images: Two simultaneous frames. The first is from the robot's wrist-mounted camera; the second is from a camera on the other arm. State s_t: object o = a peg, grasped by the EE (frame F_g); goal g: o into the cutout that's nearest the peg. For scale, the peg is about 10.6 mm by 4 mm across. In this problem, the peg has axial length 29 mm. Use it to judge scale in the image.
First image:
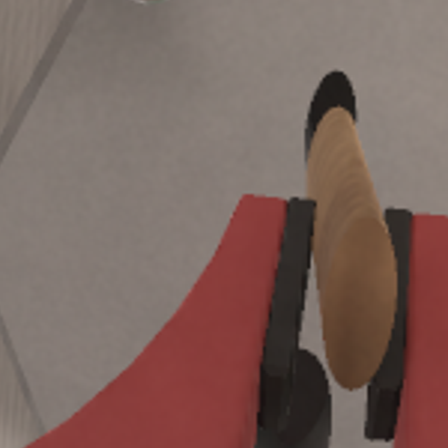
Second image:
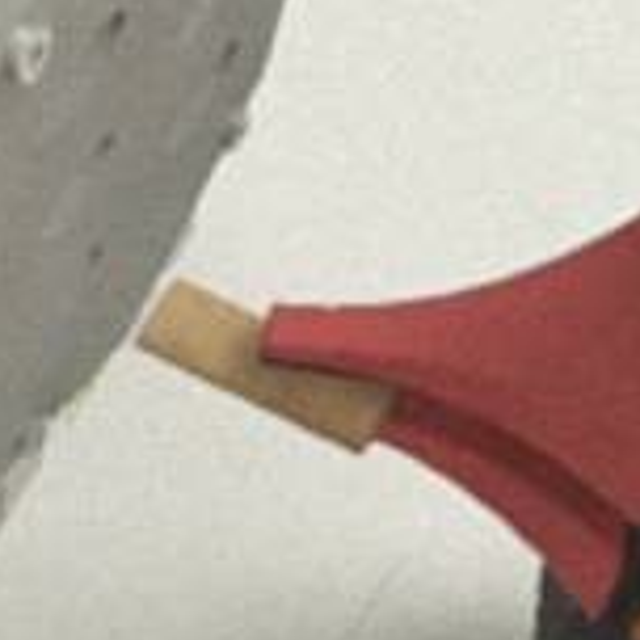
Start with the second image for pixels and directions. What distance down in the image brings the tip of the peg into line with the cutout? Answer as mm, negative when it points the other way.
0.8
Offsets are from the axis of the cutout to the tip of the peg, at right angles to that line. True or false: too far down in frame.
False
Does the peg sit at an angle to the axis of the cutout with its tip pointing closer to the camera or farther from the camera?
farther
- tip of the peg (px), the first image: x=332, y=172
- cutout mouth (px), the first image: x=330, y=131
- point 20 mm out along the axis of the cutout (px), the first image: x=325, y=203
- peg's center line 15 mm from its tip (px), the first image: x=344, y=229
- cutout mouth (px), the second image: x=78, y=281
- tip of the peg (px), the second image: x=156, y=311
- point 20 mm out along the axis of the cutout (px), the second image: x=231, y=354
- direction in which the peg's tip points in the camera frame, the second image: [-0.85, -0.45, 0.27]
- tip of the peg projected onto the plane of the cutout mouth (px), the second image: x=80, y=275
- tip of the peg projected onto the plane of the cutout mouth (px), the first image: x=334, y=138
